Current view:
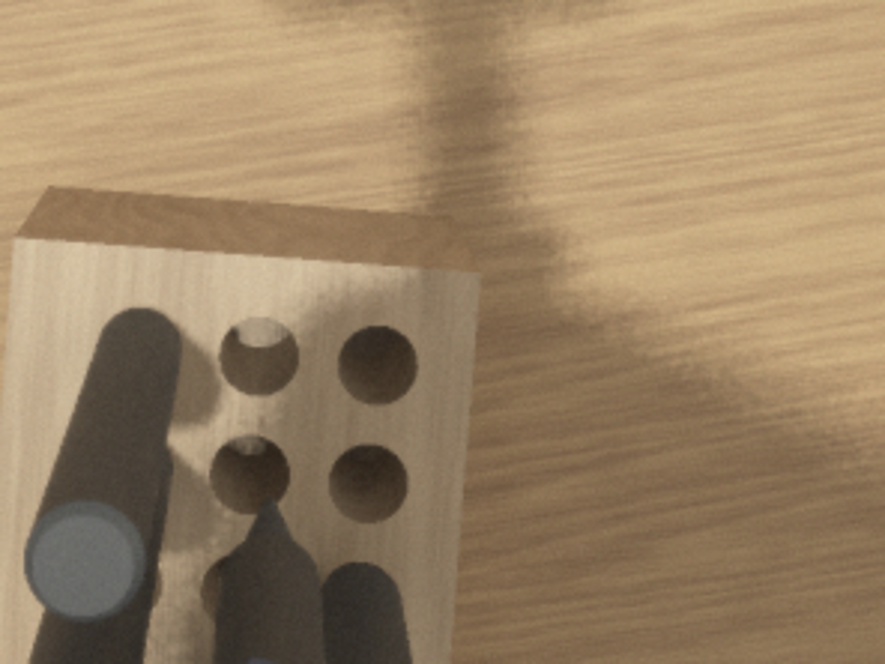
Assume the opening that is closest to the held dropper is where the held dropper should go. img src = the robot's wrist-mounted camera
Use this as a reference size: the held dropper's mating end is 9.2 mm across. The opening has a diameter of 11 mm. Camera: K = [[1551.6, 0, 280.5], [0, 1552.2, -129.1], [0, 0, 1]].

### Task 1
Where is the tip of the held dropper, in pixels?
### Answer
(269, 505)
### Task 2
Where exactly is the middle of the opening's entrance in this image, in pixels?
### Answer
(249, 474)
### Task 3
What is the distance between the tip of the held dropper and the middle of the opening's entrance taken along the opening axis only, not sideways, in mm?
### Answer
12.9
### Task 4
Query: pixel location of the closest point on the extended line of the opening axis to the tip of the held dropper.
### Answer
(248, 514)
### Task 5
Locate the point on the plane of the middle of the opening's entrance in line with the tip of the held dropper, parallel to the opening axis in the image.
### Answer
(269, 465)
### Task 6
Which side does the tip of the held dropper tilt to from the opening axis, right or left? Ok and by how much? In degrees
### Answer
0°
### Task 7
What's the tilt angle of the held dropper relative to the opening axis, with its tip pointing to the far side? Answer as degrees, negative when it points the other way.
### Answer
+1
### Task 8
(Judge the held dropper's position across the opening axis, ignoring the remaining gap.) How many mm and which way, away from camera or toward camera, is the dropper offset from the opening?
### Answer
1.3 mm toward the camera.
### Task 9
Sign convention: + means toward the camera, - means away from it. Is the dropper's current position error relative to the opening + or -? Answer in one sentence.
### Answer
The error is +.
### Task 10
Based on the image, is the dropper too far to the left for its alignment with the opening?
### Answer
No
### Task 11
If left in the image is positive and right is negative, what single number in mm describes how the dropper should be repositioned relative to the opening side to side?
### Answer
+2.7 mm
